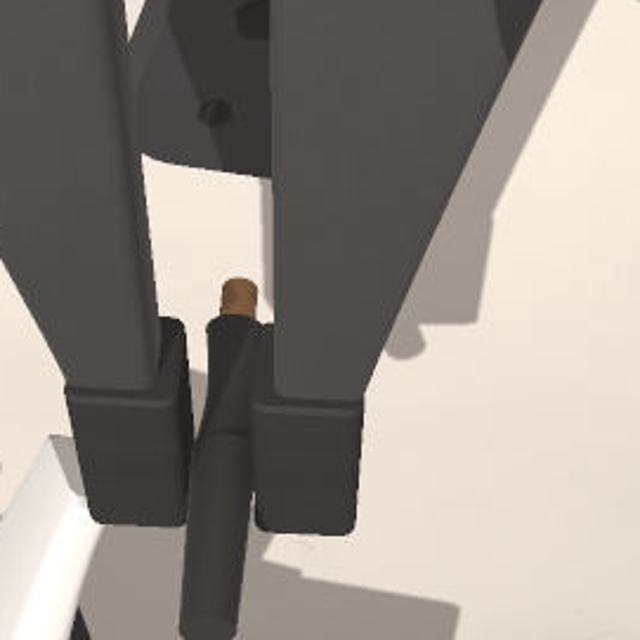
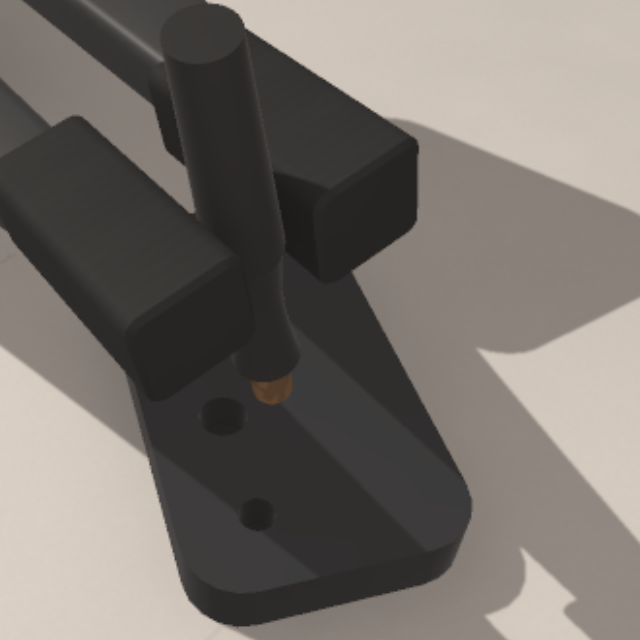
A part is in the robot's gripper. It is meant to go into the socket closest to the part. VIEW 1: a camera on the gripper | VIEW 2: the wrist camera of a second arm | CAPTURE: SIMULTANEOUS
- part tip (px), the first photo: (240,287)
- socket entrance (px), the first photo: (216,113)
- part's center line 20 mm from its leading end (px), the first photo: (225,441)
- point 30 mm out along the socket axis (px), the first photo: (244,320)
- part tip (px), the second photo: (272,388)
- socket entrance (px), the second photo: (257,514)
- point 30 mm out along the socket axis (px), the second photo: (268,347)
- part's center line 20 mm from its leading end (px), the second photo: (246,254)
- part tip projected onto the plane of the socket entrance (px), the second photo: (262,520)
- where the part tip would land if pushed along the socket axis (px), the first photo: (216,119)

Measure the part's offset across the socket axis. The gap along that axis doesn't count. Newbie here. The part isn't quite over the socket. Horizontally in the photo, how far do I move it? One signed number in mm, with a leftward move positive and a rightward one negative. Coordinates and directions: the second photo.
+0.7 mm

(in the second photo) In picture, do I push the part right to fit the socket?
No

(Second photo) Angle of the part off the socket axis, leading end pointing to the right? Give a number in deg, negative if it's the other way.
9

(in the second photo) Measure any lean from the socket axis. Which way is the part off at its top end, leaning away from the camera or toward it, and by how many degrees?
Toward the camera, 6°

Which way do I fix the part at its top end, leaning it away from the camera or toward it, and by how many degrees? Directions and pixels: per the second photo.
Away from the camera, 6°
